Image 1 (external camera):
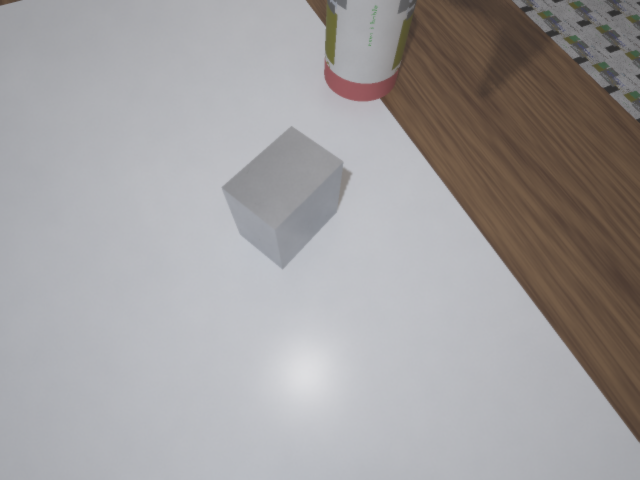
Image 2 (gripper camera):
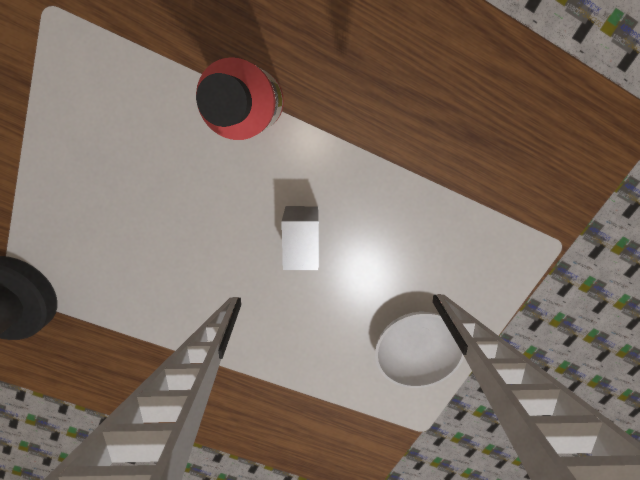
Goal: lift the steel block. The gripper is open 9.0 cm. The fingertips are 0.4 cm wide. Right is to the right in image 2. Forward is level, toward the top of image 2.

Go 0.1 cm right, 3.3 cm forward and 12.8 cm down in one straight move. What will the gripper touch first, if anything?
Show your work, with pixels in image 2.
Path of the gripper's tip: [337, 299] to [329, 175]
Height above the table: 19.1 cm to 6.3 cm
Nothing is in the way.
Answer: Nothing
